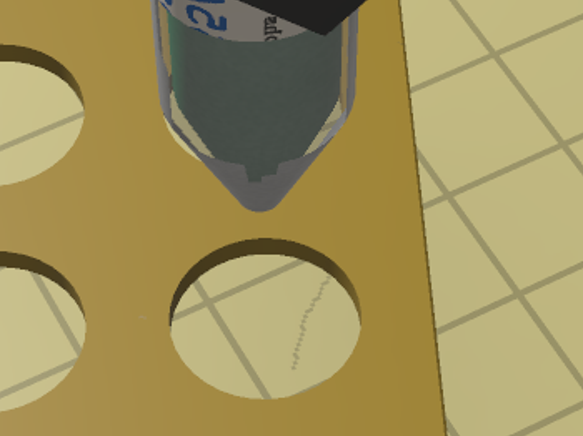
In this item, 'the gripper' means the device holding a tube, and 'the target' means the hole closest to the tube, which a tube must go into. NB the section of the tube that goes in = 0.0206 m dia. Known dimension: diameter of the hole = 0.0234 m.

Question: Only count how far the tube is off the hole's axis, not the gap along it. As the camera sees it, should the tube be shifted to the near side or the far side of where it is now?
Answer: the near side
